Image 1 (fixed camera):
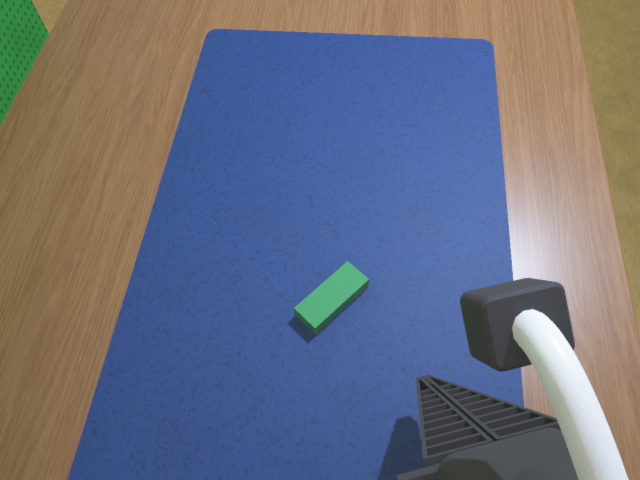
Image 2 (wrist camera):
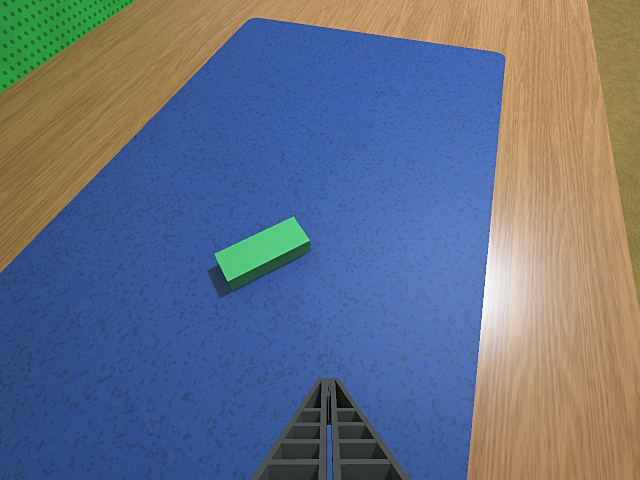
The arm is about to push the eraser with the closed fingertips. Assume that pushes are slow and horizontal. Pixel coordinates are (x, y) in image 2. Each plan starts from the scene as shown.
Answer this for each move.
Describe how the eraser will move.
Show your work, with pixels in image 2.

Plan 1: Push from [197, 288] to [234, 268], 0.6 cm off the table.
Center of mass: [264, 252]
The line of the push goes through the center of mass.
That leaves almost no lever to turn it.
Answer: It slides along with almost no turn.

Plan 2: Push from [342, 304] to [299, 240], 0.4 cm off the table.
Center of mass: [264, 252]
Looking along the push, its line passes 2.5 cm right of the center of mass.
Pushing on the right turns it counterclockwise.
Answer: It slides, and turns counterclockwise by about 20° (seen from above).

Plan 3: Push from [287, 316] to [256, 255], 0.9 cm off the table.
Center of mass: [264, 252]
Looking along the push, its line passes 0.6 cm left of the center of mass.
Pushing on the left turns it clockwise.
Answer: It slides, and turns clockwise by about 25° (seen from above).

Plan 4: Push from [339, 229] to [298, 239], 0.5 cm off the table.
Center of mass: [264, 252]
Looking along the push, its line passes 0.4 cm right of the center of mass.
That leaves almost no lever to turn it.
Answer: It slides along with almost no turn.

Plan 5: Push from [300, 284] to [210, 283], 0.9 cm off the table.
Center of mass: [264, 252]
Looking along the push, its line passes 2.5 cm left of the center of mass.
Pushing on the left turns it clockwise.
Answer: It slides, and turns clockwise by about 10° (seen from above).

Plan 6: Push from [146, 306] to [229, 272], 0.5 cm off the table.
Center of mass: [264, 252]
Looking along the push, its line passes 0.4 cm right of the center of mass.
That leaves almost no lever to turn it.
Answer: It slides along with almost no turn.

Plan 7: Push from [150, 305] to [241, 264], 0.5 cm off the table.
Center of mass: [264, 252]
The line of the push goes through the center of mass.
That leaves almost no lever to turn it.
Answer: It slides along with almost no turn.

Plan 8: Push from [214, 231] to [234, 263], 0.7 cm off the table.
Center of mass: [264, 252]
Looking along the push, its line passes 2.0 cm right of the center of mass.
Pushing on the right turns it counterclockwise.
Answer: It slides, and turns counterclockwise by about 35° (seen from above).
